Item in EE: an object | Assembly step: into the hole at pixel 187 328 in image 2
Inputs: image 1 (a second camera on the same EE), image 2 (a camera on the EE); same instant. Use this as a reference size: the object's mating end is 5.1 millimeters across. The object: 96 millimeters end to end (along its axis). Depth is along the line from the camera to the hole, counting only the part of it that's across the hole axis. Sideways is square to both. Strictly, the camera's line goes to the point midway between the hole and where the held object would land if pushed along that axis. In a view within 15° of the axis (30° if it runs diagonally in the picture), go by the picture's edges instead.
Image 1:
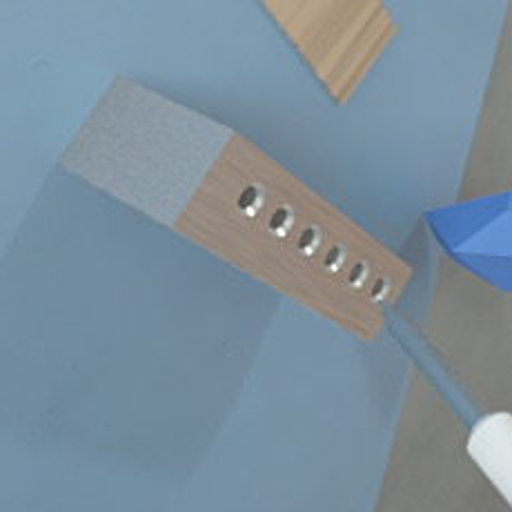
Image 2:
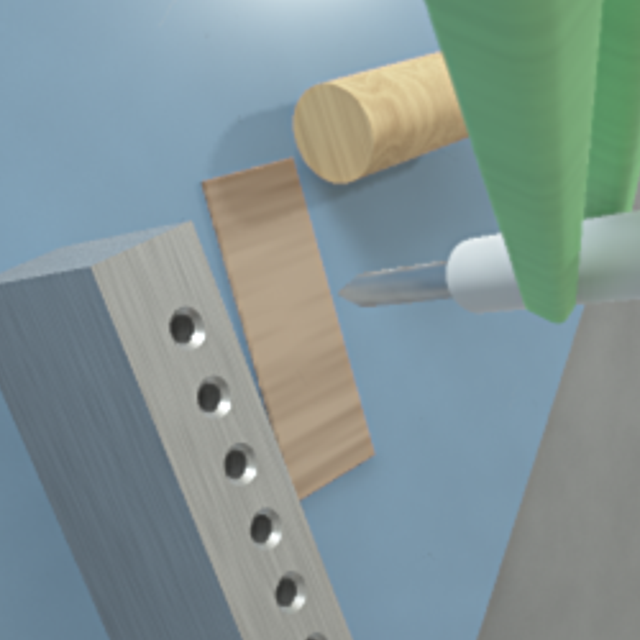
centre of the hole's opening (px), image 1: (251, 199)
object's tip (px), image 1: (379, 300)
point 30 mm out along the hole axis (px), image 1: (352, 251)
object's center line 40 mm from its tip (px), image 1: (498, 443)
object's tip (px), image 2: (339, 293)
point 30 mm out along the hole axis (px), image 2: (309, 311)
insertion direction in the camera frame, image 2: [-0.84, 0.12, 0.53]
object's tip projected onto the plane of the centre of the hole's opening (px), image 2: (151, 321)
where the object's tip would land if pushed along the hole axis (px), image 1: (225, 218)
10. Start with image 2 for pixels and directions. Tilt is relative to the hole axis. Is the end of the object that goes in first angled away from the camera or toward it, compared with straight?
away
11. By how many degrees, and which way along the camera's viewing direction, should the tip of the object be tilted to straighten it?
19° toward the camera
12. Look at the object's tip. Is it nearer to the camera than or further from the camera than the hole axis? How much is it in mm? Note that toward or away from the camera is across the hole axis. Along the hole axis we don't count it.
nearer, 7.4 mm
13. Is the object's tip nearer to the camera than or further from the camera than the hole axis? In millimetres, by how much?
nearer, 7.4 mm
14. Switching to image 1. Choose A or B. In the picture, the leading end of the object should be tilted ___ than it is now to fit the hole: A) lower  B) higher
A
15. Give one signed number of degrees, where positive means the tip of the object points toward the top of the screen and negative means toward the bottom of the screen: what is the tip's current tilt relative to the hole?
18
